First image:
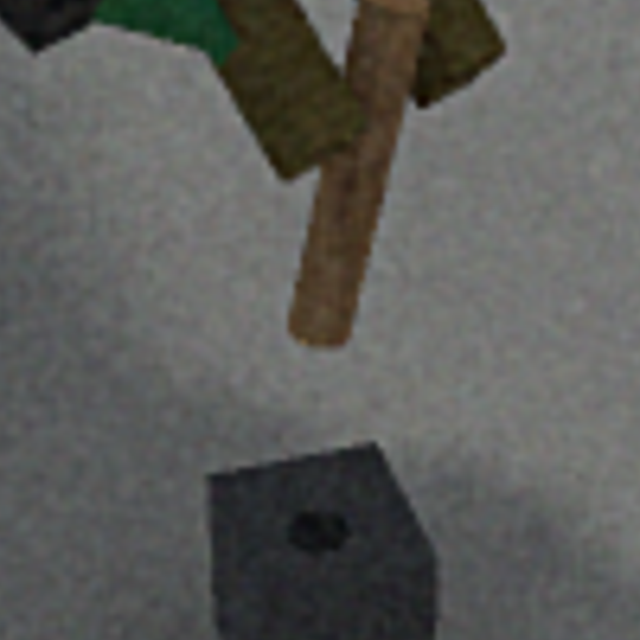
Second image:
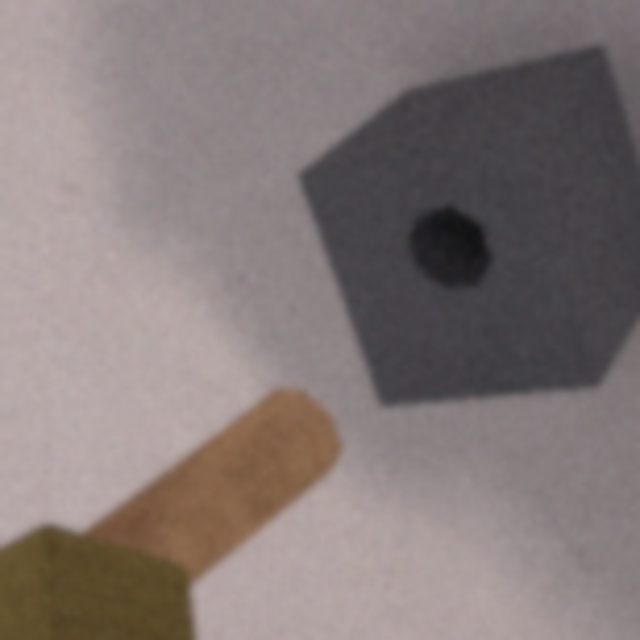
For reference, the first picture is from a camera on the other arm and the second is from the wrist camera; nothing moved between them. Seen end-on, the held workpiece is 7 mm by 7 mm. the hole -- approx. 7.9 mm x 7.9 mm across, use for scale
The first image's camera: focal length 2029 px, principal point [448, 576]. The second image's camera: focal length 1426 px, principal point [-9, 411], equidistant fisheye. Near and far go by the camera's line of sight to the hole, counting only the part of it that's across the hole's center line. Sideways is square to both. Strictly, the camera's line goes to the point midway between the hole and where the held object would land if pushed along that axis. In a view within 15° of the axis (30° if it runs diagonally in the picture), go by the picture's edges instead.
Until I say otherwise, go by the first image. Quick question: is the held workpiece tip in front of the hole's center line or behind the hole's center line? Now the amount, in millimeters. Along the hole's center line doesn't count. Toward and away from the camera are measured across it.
3 mm behind
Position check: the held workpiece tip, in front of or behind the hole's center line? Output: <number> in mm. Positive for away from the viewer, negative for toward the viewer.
3
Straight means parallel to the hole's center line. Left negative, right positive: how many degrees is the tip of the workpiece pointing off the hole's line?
-12°
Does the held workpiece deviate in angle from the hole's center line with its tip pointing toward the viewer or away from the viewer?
toward
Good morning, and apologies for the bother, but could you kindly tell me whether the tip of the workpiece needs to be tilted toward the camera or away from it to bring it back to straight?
Away
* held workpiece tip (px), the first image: [317, 333]
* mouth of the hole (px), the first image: [317, 531]
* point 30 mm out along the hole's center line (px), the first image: [315, 336]
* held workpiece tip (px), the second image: [305, 429]
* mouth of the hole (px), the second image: [449, 248]
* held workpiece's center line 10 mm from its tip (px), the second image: [218, 497]
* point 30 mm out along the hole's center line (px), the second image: [295, 408]
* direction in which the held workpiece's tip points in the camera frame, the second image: [0.75, -0.48, 0.46]
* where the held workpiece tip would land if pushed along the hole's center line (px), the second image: [448, 275]
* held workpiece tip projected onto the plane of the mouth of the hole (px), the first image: [318, 517]
